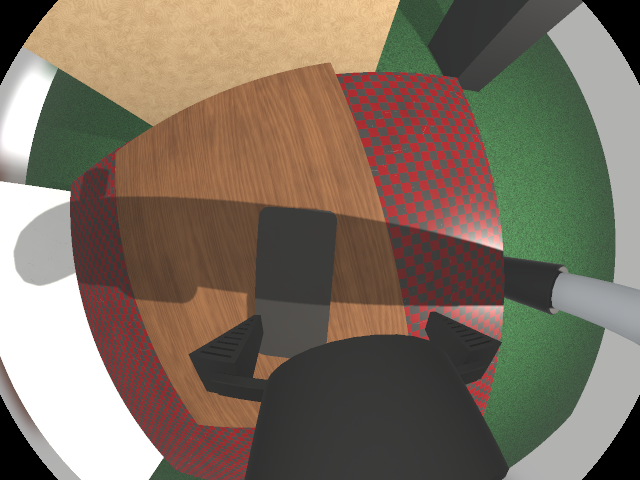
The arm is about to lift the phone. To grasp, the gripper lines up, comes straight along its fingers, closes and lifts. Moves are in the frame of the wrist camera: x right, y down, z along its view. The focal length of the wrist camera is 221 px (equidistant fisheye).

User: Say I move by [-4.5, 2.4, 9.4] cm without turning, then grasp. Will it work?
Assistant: Yes
